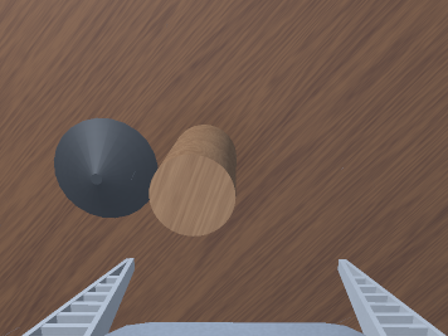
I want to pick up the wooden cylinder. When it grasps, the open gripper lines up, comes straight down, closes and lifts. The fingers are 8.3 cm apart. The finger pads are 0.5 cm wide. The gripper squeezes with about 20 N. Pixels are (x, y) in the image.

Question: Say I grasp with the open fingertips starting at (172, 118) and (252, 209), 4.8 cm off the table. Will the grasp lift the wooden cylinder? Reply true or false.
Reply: true
